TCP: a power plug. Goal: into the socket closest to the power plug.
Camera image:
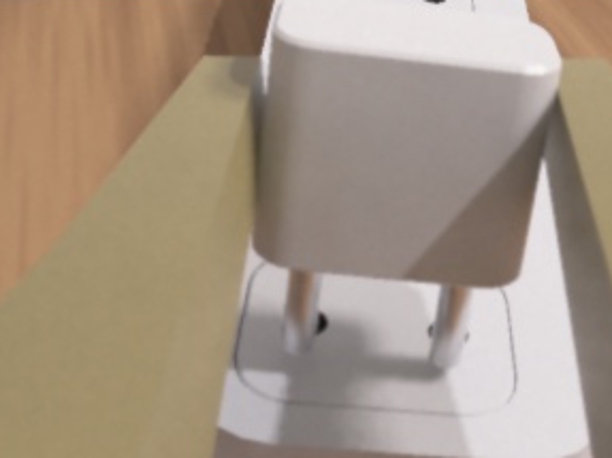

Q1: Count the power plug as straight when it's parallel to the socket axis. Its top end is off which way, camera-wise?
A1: Away from the camera.
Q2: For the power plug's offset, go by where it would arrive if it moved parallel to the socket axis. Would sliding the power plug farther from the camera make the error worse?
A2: No
